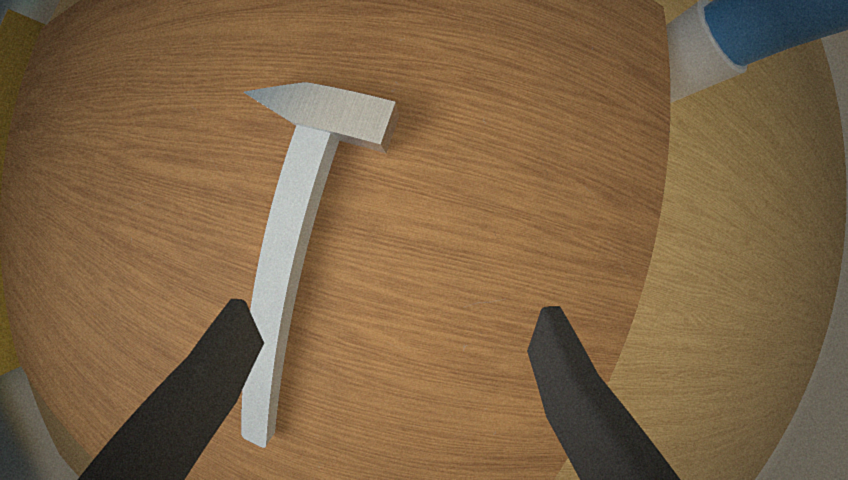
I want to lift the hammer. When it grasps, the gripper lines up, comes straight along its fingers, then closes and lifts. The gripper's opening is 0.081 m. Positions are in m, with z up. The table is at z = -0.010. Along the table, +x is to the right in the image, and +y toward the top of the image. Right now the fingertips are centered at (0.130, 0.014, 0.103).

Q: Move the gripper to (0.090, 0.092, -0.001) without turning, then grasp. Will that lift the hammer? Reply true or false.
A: true

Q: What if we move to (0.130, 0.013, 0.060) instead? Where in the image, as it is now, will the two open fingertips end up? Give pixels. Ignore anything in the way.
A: (307, 293) and (499, 296)

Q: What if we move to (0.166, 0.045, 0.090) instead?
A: (376, 216) and (620, 221)

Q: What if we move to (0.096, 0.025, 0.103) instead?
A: (174, 280) and (410, 295)

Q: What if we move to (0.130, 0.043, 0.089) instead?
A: (271, 225) and (525, 226)
